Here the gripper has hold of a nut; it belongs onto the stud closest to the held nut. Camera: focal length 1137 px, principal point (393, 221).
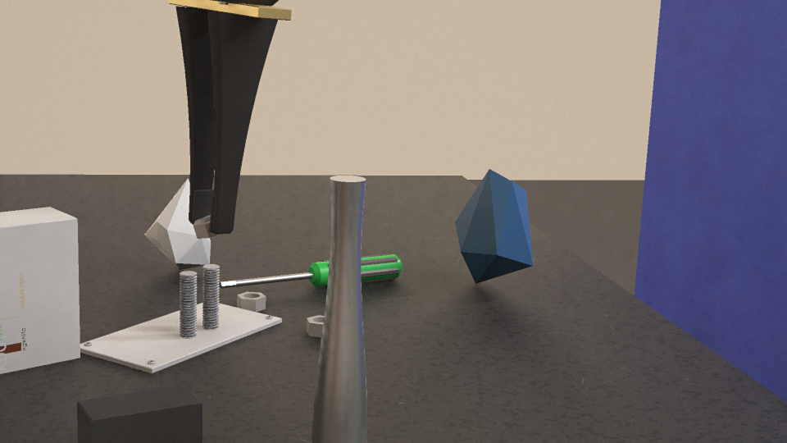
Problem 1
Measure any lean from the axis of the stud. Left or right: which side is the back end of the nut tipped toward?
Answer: Left
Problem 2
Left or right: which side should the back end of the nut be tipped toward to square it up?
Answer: Right
